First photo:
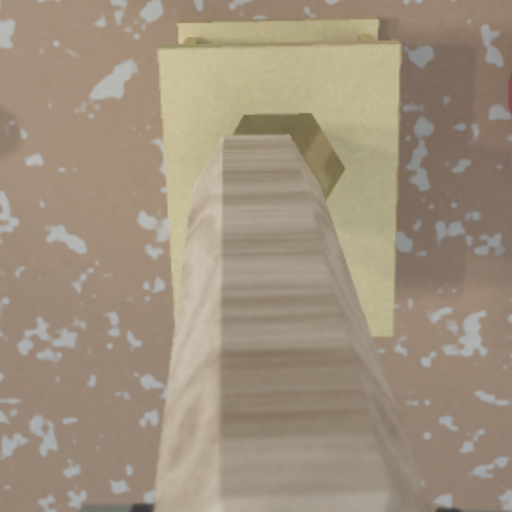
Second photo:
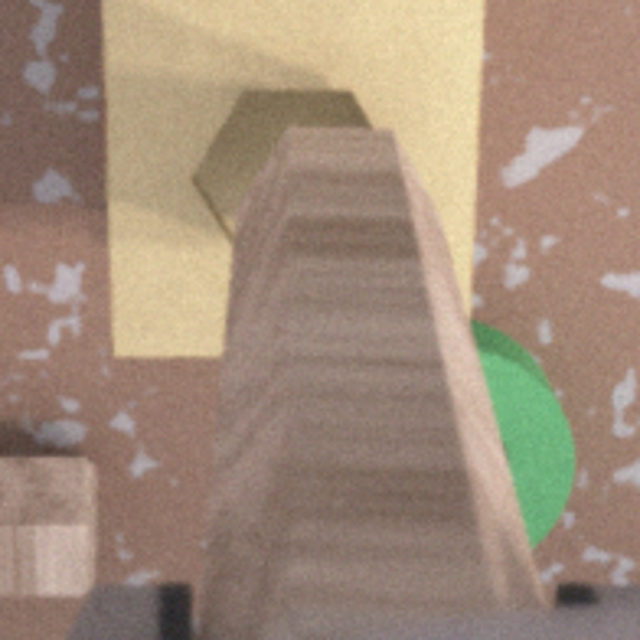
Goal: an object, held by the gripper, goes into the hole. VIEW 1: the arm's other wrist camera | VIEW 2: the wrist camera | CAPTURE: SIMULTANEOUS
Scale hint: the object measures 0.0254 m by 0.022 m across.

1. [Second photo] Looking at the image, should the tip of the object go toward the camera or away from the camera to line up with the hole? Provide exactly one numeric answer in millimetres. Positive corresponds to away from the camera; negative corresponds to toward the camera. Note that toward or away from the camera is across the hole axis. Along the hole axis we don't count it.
-1.1
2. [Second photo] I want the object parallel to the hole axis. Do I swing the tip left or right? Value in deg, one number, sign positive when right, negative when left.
-3
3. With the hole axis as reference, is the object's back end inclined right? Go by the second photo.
no
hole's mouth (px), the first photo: (278, 170)
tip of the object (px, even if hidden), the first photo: (256, 187)
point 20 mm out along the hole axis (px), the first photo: (279, 202)
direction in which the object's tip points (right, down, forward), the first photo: [-0.06, -0.30, 0.95]
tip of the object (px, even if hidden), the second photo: (337, 208)
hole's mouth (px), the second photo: (296, 178)
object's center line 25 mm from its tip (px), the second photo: (344, 283)
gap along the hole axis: 11.7 mm
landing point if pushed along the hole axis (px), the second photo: (330, 179)
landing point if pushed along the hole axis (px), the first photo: (257, 169)
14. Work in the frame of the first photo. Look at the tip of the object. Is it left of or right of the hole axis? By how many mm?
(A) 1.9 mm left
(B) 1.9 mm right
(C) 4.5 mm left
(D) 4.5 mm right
C
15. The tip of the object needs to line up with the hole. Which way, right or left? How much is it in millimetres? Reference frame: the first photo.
4.5 mm right
